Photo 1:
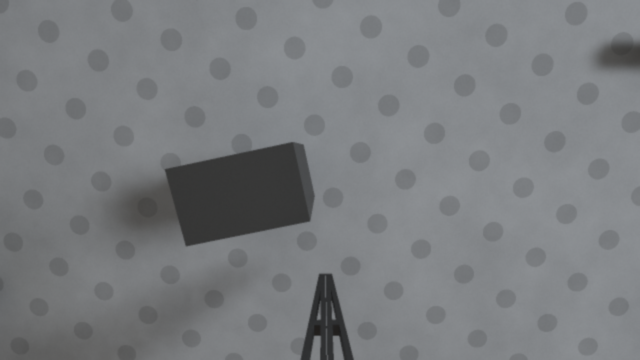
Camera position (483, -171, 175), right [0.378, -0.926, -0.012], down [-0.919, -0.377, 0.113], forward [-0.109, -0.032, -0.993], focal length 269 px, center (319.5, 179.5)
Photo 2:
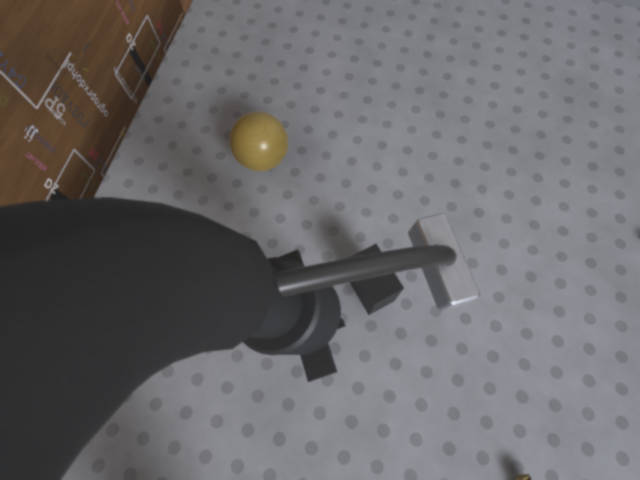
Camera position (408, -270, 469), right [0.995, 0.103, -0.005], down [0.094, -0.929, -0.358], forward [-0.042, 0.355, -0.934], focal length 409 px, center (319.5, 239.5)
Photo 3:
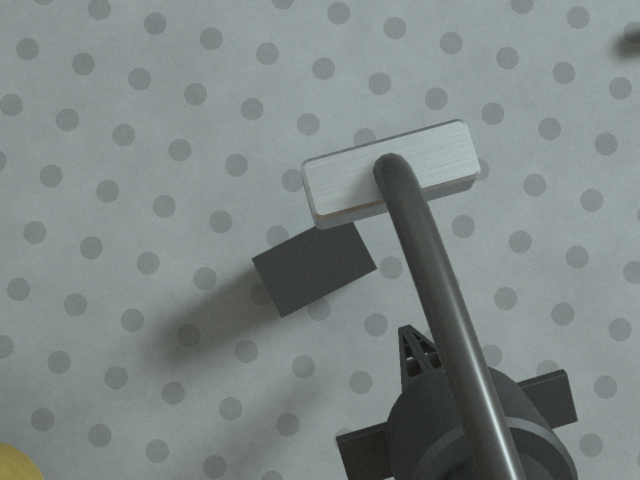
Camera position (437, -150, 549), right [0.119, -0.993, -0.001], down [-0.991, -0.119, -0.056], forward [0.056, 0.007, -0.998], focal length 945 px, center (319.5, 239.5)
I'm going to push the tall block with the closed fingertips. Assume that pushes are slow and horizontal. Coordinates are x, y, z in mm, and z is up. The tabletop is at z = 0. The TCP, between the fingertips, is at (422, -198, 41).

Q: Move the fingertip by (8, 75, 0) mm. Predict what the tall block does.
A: It slides, and turns clockwise by about 20° (seen from above).
